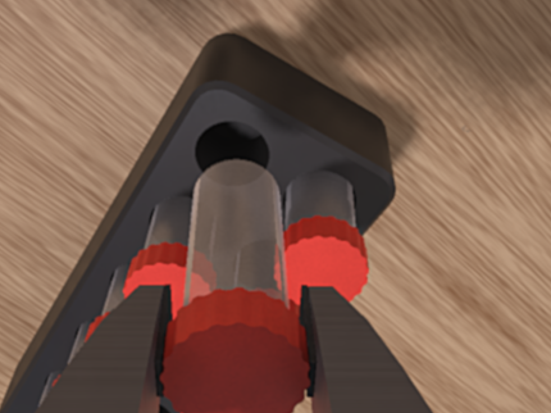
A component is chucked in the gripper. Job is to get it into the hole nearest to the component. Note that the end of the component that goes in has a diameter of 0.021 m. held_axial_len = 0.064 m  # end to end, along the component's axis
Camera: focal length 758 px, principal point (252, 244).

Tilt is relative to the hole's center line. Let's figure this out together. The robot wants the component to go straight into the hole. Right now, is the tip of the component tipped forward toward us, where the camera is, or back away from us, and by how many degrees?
Back away from us, 4 degrees.
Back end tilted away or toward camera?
toward
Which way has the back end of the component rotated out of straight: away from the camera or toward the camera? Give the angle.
Toward the camera, 4°
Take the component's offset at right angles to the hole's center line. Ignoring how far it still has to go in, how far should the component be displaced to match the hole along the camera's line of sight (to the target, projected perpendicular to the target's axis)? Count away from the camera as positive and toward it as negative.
+15 mm
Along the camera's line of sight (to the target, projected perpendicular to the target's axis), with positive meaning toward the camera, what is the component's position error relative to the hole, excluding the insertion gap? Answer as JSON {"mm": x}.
{"mm": 15}
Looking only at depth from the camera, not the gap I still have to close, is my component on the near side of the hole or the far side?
It's on the near side.
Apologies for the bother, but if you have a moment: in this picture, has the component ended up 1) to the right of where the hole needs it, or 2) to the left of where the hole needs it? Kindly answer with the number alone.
1
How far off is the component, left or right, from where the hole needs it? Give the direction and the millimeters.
3 mm right
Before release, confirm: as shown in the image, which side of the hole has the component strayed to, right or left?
Right
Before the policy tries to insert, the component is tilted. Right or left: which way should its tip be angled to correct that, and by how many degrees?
Right, 3 degrees
